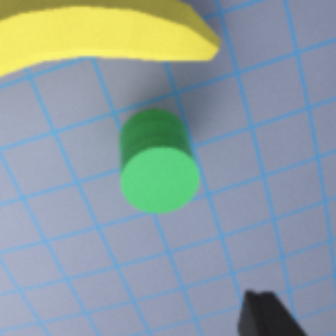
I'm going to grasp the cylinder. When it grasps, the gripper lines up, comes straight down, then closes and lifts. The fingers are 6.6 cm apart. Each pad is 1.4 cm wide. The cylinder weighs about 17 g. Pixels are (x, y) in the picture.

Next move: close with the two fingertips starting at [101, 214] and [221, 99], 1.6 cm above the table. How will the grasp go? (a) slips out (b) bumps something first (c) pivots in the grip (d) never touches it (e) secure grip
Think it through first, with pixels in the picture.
Way in: clear.
The fingers overlap it by 1.5 cm from their tips.
Width at the pads: 2.7 cm
Once gripped, the pads press on it head-on.
Weight: about 17 g
Center of mass: [156, 159], 0.1 cm horizontally from the middle of where it's gripped
The pads can hold that.
Answer: e
